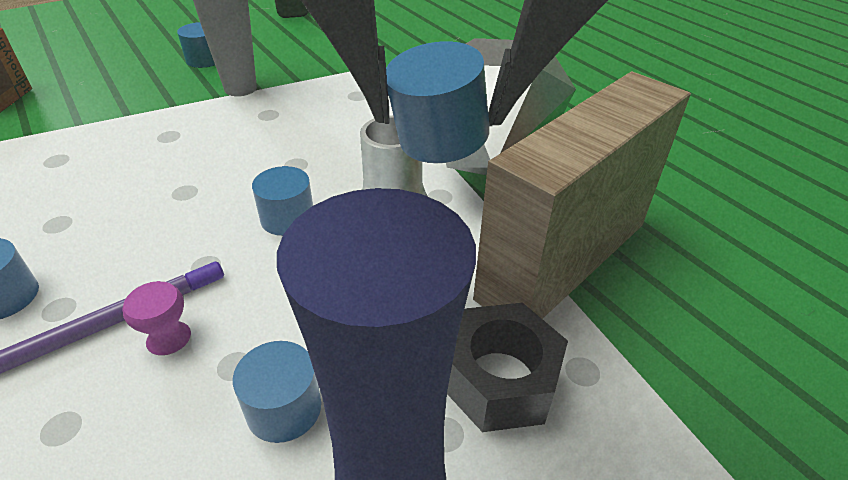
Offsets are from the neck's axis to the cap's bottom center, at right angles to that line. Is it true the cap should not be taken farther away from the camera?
No
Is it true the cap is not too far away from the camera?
Yes
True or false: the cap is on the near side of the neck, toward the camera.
True
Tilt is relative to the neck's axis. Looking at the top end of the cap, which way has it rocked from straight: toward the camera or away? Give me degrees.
Toward the camera, 5°
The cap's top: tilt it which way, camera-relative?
Away from the camera.
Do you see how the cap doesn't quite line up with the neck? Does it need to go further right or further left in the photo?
It needs to go further left.
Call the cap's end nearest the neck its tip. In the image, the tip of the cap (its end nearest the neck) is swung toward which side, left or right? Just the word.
right
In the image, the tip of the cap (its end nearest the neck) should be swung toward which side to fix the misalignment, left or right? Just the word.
left
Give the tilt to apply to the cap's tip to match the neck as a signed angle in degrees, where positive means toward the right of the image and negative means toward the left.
-10°
